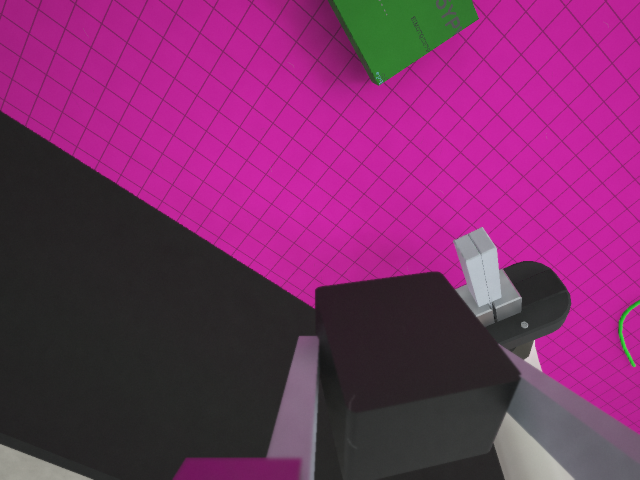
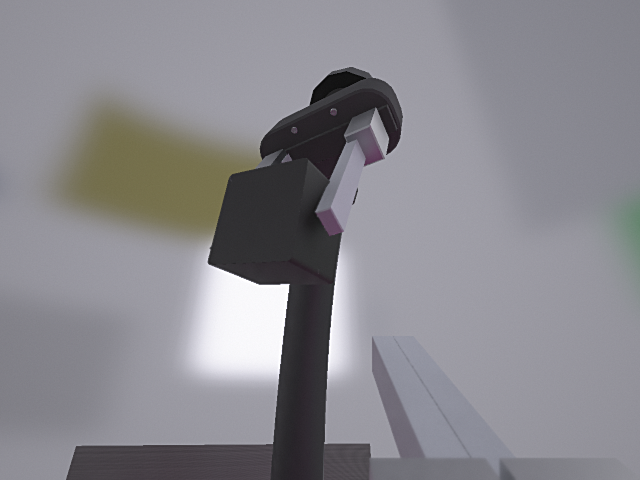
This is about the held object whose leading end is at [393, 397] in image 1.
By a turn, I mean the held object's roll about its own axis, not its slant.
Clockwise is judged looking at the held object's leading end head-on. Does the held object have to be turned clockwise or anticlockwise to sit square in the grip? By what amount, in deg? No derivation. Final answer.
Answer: anticlockwise, 12°
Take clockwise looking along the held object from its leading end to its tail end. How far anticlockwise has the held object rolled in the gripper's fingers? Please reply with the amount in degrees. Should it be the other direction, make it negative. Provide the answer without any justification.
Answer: -12
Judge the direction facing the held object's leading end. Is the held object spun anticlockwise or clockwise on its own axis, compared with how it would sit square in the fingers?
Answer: clockwise
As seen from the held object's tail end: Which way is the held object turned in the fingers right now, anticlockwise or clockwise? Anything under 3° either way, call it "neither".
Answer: anticlockwise
